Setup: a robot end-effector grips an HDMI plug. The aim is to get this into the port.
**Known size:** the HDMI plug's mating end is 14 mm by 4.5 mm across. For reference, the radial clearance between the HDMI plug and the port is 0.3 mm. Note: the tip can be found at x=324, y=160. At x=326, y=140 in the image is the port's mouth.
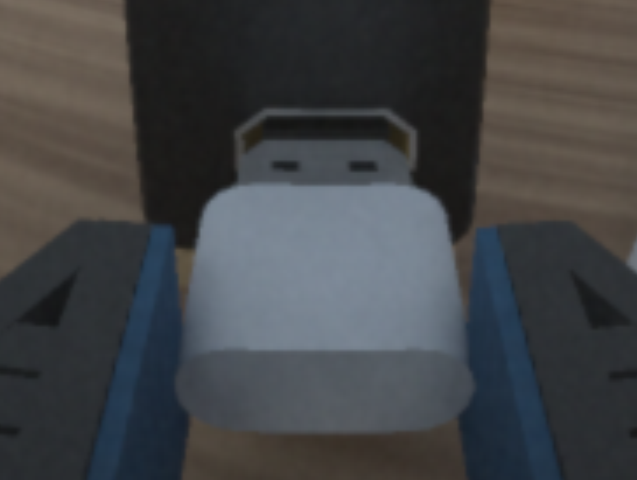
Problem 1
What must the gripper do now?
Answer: It's lined up and straight, so guide it straight in.
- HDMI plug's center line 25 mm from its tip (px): x=324, y=370

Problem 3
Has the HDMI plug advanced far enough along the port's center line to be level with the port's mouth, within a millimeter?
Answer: no
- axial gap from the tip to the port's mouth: 3.5 mm
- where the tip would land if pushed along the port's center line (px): x=324, y=139
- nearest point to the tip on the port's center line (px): x=326, y=161
